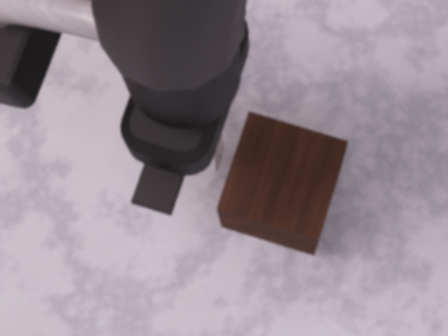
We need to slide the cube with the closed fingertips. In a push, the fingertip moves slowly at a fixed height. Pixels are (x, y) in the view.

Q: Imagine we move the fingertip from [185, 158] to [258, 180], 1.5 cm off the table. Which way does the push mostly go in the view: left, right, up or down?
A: right

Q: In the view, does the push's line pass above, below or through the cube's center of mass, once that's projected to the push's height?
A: Through it

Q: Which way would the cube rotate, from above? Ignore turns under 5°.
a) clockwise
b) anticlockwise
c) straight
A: c
